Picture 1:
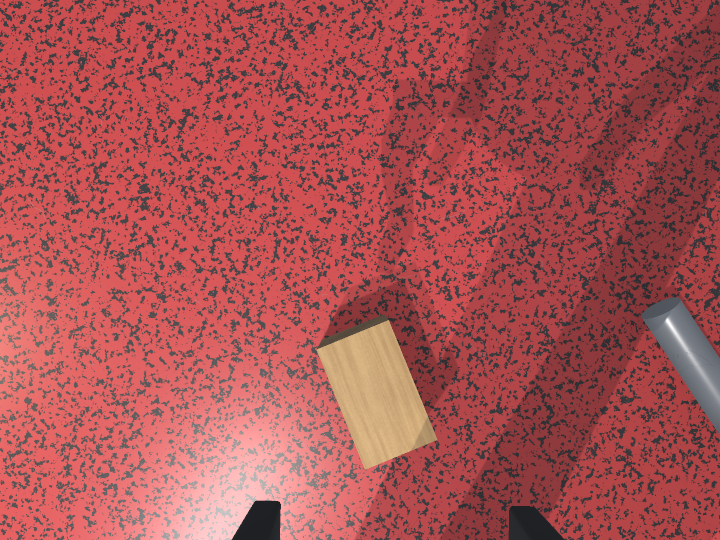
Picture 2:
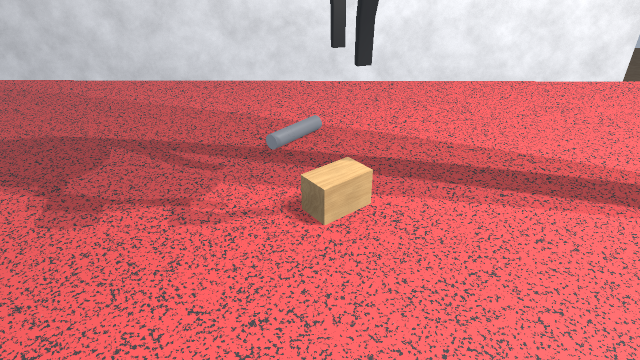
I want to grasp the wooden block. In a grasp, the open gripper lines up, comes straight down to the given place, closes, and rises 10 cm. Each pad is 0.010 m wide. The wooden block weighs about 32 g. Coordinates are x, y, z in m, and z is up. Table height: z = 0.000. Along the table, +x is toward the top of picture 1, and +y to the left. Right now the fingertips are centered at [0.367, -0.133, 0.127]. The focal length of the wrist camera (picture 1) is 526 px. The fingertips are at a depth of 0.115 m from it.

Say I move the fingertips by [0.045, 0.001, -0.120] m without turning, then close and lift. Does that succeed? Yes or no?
No

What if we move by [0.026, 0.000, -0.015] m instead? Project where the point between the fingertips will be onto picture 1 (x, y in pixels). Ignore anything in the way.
[388, 391]

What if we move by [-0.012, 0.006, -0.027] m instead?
[363, 524]

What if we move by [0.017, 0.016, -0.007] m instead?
[322, 438]

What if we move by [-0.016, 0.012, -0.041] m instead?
[344, 513]

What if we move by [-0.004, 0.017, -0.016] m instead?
[320, 512]
